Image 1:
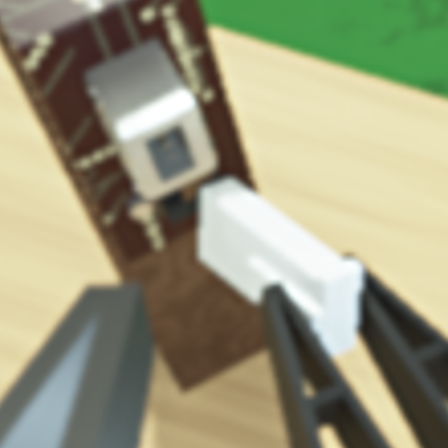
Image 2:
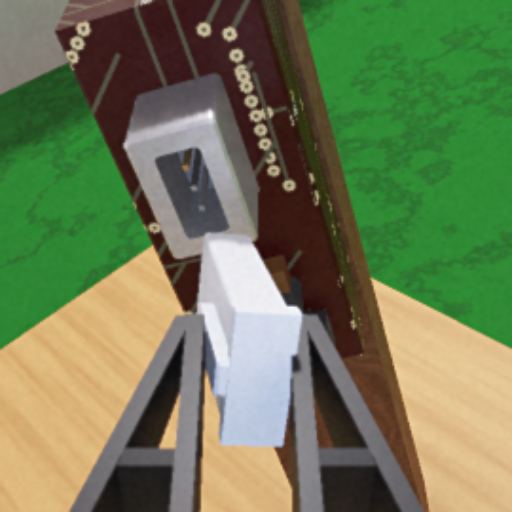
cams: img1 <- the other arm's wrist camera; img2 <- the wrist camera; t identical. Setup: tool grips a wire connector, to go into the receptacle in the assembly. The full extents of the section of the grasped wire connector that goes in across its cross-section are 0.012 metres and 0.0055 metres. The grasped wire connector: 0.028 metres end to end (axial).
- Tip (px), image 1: (215, 217)
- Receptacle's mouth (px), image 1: (171, 154)
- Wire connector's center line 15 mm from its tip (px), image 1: (280, 268)
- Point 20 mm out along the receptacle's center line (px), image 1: (235, 263)
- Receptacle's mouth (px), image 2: (193, 194)
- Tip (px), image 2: (222, 280)
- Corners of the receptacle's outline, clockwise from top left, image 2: (153, 158), (199, 145), (230, 229), (187, 239)
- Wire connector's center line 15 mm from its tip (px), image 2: (240, 328)
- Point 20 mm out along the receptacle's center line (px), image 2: (180, 298)
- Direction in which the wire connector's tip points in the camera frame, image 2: [-0.15, -0.39, 0.91]
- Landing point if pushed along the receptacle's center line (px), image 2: (224, 243)
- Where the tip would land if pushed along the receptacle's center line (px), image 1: (191, 177)

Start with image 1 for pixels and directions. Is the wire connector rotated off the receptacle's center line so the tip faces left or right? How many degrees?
16° left

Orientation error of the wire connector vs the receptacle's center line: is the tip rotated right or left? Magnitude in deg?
16° left

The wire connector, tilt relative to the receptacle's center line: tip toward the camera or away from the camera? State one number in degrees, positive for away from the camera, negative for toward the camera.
13

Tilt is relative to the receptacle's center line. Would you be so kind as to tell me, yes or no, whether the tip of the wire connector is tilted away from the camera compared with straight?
Yes

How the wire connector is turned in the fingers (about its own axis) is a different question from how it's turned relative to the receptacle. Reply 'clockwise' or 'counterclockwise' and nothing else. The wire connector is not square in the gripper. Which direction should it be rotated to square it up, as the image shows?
counterclockwise

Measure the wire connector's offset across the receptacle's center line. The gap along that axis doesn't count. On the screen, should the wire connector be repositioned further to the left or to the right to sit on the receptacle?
It should be repositioned further to the left.

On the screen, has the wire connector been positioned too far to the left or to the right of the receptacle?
It has been positioned too far to the right.

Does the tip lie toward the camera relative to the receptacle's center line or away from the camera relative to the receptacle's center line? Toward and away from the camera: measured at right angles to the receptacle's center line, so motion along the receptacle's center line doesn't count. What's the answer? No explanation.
Away

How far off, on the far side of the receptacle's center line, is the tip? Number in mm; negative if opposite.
8.1

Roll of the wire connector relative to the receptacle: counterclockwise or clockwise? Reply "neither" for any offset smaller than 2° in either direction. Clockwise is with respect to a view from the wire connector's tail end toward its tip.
Clockwise

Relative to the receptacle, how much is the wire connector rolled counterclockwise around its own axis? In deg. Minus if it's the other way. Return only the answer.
-25

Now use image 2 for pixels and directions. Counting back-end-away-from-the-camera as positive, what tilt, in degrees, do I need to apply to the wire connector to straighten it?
19 degrees
